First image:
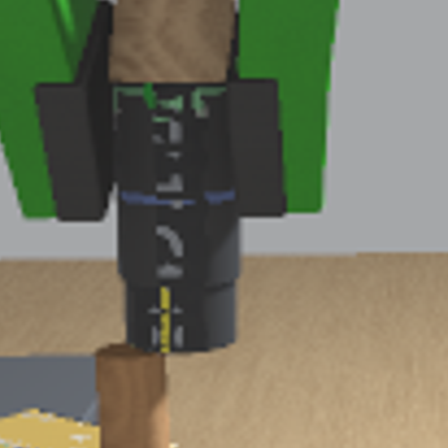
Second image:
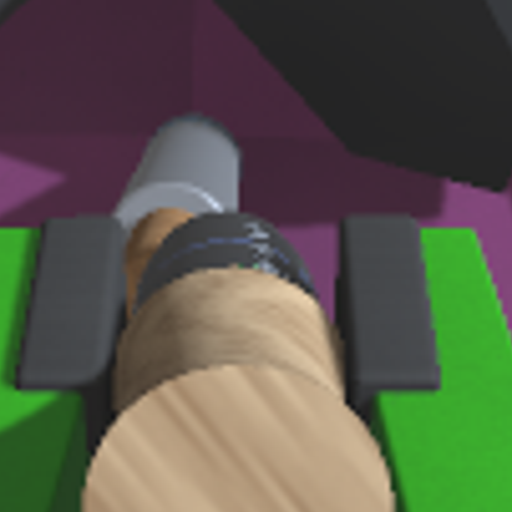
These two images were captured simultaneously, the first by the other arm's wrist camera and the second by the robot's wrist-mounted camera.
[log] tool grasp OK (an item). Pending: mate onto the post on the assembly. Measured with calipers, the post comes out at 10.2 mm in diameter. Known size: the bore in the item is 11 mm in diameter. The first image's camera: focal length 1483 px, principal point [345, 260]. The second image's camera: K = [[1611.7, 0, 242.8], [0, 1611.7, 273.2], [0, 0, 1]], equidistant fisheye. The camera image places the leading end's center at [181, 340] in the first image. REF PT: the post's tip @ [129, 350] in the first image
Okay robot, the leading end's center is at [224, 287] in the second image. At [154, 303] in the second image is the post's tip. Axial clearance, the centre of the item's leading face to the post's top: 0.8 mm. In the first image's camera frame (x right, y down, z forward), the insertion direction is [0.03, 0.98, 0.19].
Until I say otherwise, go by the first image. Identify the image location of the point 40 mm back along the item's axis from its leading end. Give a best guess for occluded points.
[175, 65]

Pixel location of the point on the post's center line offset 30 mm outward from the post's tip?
[118, 144]

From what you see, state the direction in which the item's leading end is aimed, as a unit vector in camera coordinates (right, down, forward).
[0.00, 0.98, 0.19]

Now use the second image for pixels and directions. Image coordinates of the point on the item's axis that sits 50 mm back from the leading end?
[233, 426]

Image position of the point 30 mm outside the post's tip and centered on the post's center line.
[133, 378]

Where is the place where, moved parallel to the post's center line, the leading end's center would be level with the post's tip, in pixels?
[225, 286]

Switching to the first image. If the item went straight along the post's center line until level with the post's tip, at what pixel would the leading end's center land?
[182, 345]

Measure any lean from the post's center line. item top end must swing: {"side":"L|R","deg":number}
{"side":"L","deg":2}

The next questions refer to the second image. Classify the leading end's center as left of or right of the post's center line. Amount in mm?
Right, 7.4 mm

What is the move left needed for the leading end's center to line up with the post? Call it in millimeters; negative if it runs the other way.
7.4
